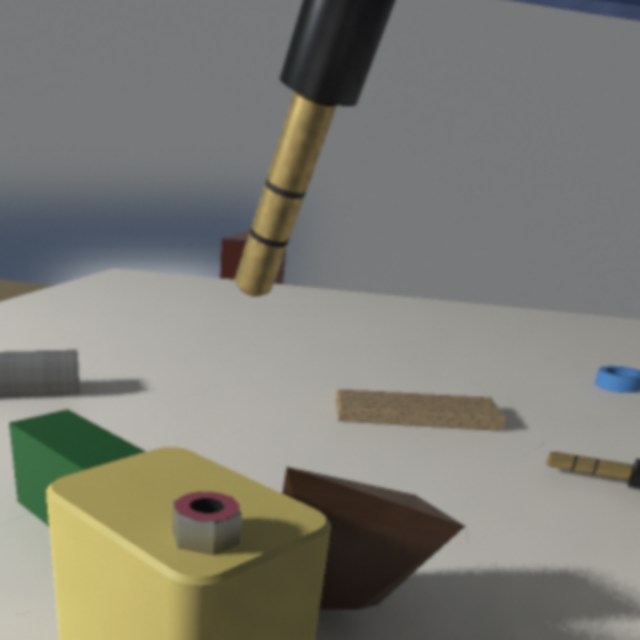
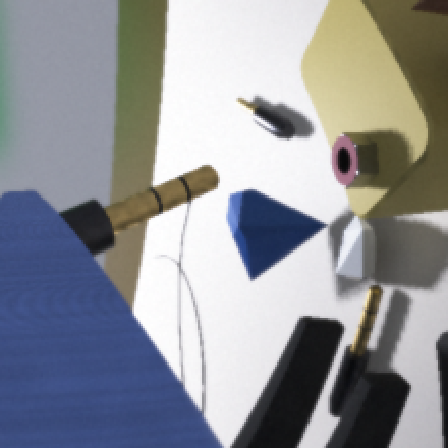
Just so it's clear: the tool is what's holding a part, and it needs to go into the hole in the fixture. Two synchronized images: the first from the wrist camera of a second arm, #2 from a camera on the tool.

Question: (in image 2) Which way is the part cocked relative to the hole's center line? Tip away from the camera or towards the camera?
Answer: away
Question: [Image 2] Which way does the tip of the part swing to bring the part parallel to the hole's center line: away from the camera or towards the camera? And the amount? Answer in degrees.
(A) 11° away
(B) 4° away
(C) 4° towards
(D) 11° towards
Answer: D
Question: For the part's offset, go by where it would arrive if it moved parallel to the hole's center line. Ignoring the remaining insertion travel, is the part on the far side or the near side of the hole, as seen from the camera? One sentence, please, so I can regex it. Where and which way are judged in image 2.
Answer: It is on the near side.
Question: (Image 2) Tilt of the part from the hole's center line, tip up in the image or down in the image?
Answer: up
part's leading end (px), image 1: (251, 290)
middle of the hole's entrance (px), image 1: (206, 505)
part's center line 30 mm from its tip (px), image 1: (318, 90)
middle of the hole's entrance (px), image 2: (343, 160)
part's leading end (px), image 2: (214, 175)
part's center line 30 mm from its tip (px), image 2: (102, 223)
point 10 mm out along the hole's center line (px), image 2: (313, 162)
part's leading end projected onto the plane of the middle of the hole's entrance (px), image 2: (356, 167)
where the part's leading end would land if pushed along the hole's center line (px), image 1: (237, 508)
